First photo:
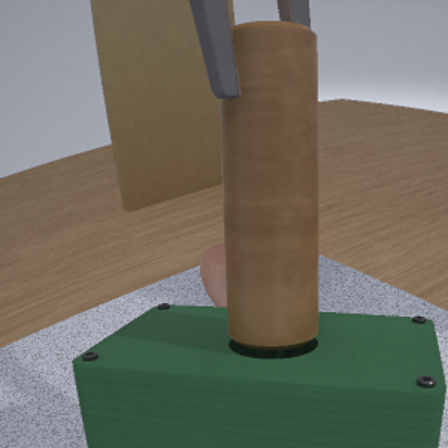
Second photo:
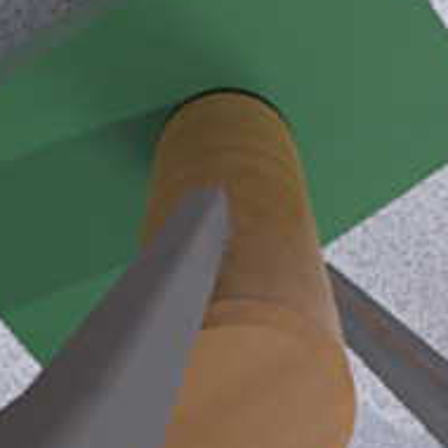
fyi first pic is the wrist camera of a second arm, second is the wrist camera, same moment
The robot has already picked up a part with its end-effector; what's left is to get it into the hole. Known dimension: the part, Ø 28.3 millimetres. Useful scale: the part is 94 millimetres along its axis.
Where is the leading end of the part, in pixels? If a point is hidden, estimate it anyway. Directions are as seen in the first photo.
[273, 336]
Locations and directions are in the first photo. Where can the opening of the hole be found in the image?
[273, 342]
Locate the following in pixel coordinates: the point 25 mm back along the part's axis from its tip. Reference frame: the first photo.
[271, 258]
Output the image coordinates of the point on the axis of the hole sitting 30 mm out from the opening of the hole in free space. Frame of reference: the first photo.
[271, 249]
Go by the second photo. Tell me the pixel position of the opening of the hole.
[226, 154]
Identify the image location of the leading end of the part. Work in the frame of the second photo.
[226, 157]
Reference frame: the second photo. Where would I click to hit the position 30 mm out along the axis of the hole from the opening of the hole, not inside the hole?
[228, 207]
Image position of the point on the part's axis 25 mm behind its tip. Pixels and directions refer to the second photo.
[227, 201]
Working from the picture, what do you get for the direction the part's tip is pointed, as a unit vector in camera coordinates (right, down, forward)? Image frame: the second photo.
[-0.13, -0.21, 0.97]
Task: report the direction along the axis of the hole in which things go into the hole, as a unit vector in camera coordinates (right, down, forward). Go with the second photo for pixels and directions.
[-0.13, -0.21, 0.97]
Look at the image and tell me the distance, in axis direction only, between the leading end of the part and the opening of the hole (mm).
2.1
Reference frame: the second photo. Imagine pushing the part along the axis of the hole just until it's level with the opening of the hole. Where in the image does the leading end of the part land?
[226, 154]
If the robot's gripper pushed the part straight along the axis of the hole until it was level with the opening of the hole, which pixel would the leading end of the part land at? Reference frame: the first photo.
[273, 342]
